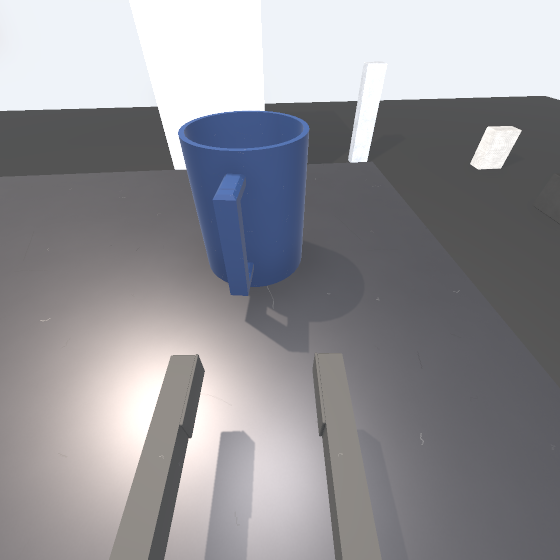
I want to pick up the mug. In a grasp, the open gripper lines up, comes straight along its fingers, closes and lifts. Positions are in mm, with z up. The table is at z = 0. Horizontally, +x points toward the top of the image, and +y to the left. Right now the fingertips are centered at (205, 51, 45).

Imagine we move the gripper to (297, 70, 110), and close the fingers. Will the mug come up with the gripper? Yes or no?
No
